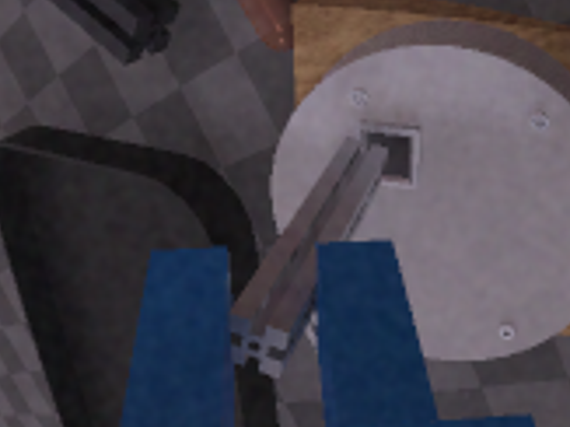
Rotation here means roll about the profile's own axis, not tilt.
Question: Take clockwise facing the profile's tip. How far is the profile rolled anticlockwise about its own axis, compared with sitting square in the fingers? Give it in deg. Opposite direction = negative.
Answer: 10
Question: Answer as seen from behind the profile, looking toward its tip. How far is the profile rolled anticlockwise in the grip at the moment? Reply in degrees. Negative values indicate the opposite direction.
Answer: -10
